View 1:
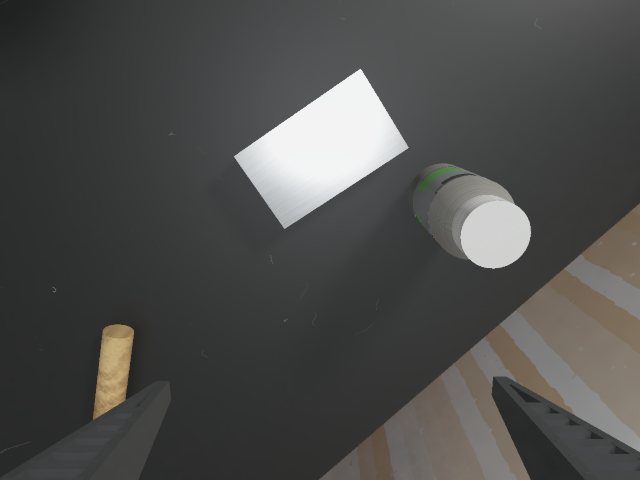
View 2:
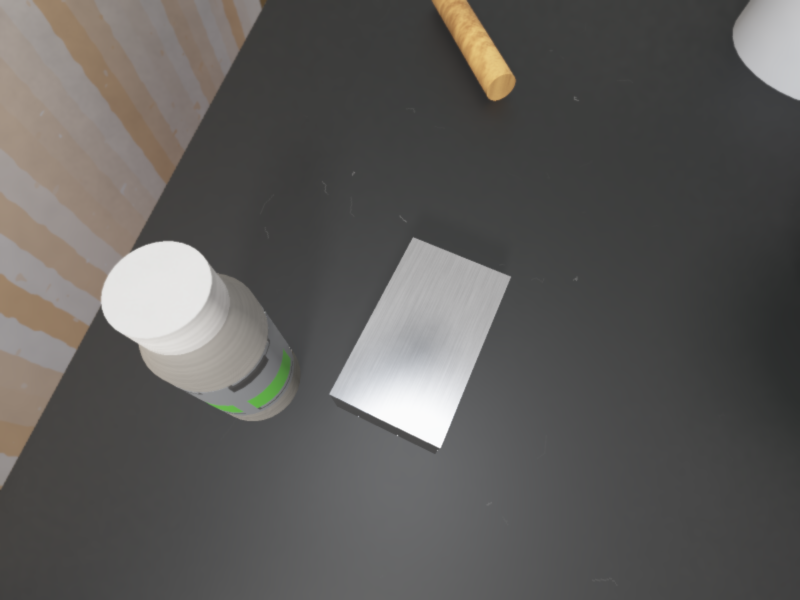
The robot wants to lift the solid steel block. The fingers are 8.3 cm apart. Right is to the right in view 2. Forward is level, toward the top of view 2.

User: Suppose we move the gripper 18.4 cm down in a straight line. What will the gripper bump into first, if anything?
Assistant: The bottle
